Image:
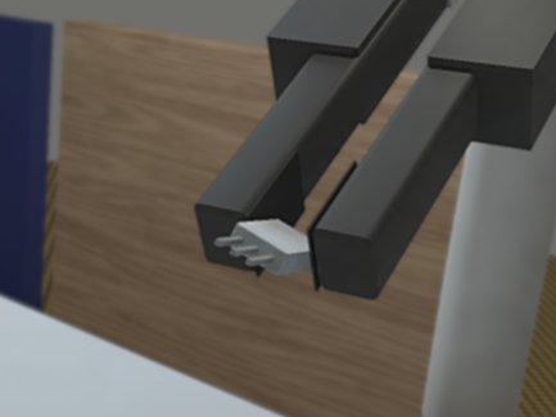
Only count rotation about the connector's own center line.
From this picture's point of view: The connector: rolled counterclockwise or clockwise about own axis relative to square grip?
Clockwise
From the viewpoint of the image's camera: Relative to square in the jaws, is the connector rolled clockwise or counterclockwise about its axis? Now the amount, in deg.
Clockwise, 18 deg
